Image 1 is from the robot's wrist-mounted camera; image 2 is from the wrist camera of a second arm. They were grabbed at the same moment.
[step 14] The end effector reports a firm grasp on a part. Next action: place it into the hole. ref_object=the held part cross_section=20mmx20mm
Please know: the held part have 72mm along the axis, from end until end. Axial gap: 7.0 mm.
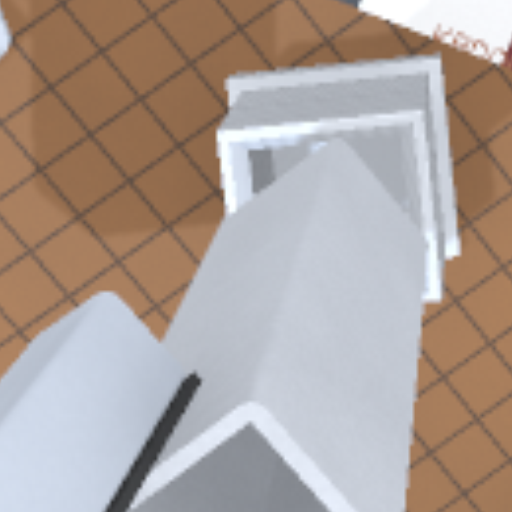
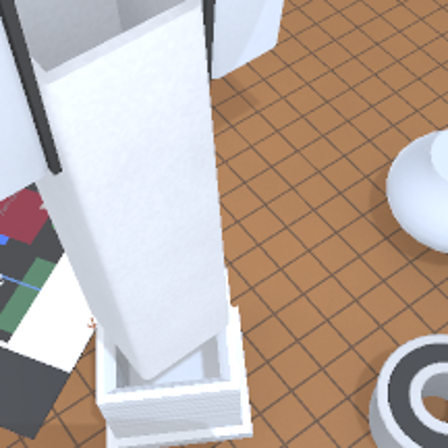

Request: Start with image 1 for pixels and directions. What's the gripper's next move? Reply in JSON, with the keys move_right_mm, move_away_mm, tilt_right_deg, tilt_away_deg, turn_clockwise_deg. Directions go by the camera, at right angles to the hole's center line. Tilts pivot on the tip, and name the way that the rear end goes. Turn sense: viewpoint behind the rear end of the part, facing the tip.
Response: {"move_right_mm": 0.0, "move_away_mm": 0.1, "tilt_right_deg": 0, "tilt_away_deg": 0, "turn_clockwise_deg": 32}
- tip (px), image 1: [325, 236]
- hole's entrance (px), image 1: [331, 218]
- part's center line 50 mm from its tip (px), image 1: [271, 424]
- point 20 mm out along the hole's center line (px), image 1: [314, 276]
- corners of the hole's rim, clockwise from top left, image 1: [245, 154], [399, 138], [414, 280], [262, 298]
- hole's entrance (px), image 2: [164, 331]
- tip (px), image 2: [159, 315]
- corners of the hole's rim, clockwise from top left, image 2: [112, 292], [211, 283], [220, 372], [114, 384]
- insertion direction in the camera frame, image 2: [0.00, 0.48, 0.88]
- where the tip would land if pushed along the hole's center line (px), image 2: [164, 331]
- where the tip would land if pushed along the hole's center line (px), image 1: [331, 217]
